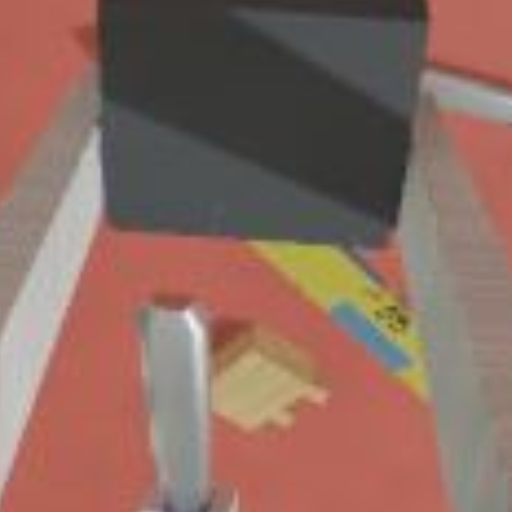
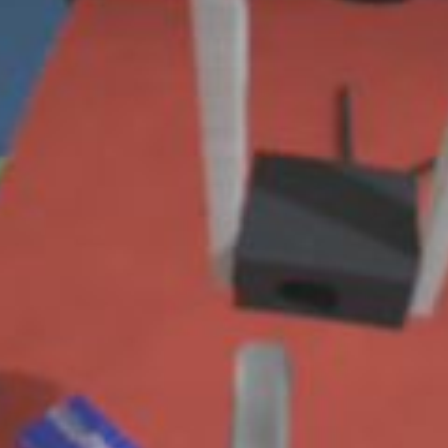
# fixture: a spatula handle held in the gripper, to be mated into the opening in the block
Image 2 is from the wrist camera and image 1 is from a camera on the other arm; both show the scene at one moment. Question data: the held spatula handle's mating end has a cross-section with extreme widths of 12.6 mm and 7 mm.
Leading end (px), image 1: x=171, y=301
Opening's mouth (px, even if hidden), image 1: x=228, y=194
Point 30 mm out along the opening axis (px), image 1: x=221, y=314
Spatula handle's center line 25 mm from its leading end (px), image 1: x=178, y=390
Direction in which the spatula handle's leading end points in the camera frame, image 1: [-0.03, -0.76, -0.65]
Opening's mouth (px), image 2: x=306, y=296
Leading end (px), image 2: x=263, y=345
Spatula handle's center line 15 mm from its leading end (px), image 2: x=261, y=395
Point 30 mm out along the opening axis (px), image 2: x=297, y=390
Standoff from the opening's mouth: 22 mm
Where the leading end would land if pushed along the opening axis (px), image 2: x=272, y=279
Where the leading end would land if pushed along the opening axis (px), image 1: x=172, y=209
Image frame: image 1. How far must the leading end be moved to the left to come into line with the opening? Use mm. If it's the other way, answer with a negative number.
-9
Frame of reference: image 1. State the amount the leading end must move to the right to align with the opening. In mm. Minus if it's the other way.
9
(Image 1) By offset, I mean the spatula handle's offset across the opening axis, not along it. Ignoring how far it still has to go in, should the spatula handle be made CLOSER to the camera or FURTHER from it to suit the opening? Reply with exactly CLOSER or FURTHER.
FURTHER
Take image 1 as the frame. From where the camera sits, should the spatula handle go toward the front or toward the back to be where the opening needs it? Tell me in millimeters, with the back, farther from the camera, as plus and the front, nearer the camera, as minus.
+4 mm
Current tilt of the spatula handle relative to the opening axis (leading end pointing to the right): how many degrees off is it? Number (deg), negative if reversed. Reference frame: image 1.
-3
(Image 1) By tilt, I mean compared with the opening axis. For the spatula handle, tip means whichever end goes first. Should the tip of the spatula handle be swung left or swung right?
It should be swung right.
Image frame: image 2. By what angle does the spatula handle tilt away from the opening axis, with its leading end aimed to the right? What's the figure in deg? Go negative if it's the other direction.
-3
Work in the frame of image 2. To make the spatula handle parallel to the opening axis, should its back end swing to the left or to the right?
Left
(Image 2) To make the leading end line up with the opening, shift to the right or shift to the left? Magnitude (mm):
Right, 9 mm
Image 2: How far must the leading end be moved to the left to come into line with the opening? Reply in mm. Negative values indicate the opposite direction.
-9
